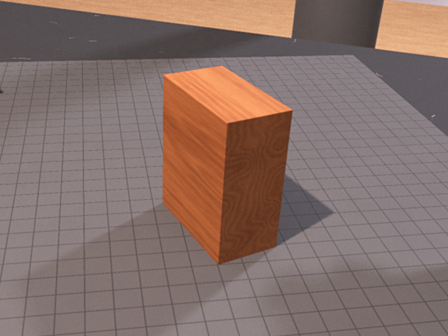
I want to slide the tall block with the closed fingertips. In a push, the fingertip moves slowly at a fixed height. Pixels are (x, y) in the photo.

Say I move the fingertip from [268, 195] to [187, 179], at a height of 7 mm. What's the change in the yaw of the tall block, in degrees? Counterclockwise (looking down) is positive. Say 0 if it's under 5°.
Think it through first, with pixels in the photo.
In the photo, it goes mostly left.
The center of mass is at [220, 161]. Projected to the push's height, it's at [217, 211].
The push's line passes above the center of mass.
Pushing left, above the center of mass, turns it counterclockwise.
Answer: 23
